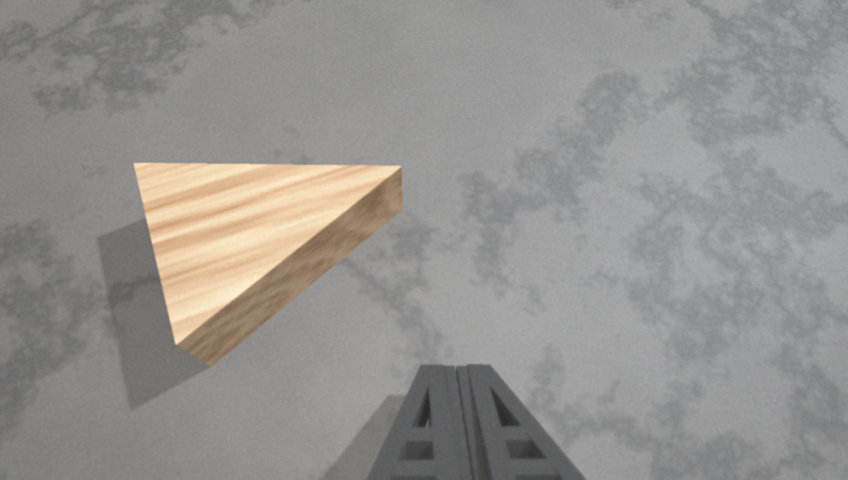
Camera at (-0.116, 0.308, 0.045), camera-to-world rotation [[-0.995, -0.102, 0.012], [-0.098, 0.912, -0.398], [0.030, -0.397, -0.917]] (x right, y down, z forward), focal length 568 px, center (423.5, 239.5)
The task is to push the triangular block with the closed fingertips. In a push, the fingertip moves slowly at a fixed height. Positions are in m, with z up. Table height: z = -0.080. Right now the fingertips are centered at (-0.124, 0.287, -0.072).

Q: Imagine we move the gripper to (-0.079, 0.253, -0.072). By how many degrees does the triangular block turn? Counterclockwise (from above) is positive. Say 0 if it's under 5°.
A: 31

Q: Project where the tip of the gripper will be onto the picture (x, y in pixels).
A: (271, 205)
